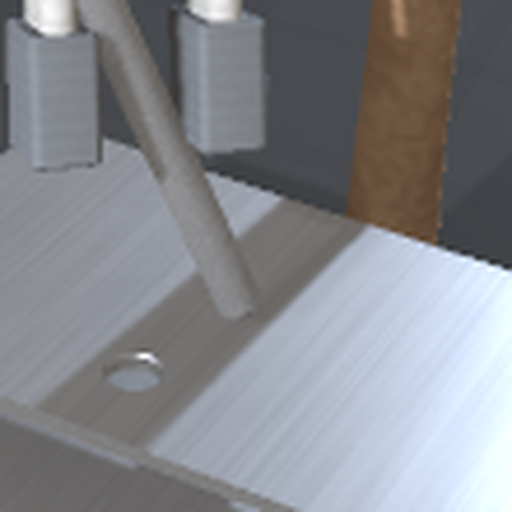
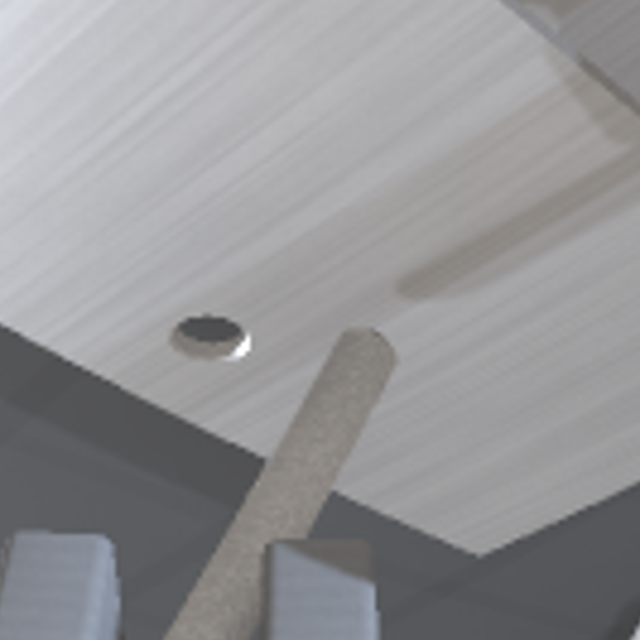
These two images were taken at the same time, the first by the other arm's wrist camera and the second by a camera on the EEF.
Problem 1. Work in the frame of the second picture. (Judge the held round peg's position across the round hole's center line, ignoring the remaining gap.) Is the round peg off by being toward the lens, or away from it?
Toward the lens, 6 mm.

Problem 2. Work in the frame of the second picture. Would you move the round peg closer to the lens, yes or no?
No

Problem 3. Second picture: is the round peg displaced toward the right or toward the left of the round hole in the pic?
toward the right

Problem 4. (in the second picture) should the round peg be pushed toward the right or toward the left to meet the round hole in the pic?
toward the left

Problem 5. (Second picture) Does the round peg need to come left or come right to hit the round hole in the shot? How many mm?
Left, 17 mm

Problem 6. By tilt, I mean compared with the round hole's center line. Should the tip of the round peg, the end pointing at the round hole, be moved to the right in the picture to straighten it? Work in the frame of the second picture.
No
